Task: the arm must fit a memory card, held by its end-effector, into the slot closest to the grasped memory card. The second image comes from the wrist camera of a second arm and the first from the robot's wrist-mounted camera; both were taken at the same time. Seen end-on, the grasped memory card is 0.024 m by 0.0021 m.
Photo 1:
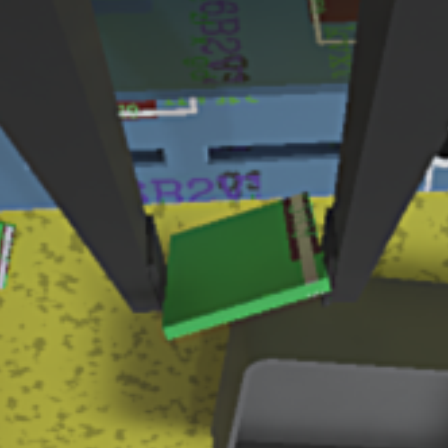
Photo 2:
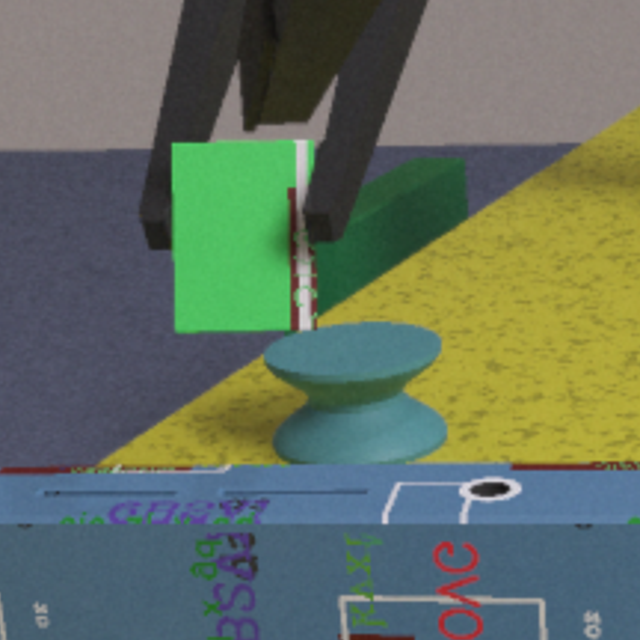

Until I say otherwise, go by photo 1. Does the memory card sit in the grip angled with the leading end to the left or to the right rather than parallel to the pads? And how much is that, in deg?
0°
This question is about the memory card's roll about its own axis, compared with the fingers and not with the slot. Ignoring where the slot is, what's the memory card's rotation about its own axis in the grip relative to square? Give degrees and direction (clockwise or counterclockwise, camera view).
16° counterclockwise
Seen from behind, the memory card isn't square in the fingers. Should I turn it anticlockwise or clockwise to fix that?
clockwise
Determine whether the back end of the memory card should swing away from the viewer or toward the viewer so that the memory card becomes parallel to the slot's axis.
away
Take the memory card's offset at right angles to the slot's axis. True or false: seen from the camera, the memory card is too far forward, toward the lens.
True
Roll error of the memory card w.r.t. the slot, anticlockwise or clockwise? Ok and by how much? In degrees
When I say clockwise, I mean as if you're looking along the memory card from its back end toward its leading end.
anticlockwise, 16°
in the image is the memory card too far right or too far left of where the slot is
too far left
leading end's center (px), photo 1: (240, 218)
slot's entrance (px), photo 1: (274, 152)
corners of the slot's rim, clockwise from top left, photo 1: (207, 149), (340, 143), (339, 155), (208, 161)
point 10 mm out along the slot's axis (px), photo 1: (277, 187)
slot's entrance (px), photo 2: (292, 490)
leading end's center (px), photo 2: (246, 331)
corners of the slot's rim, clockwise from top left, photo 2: (223, 487), (365, 486), (362, 493), (219, 493)
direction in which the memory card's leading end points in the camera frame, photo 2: [0.02, 1.00, -0.01]
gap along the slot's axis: 26 mm
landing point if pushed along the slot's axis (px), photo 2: (261, 475)
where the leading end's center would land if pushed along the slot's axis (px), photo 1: (234, 121)
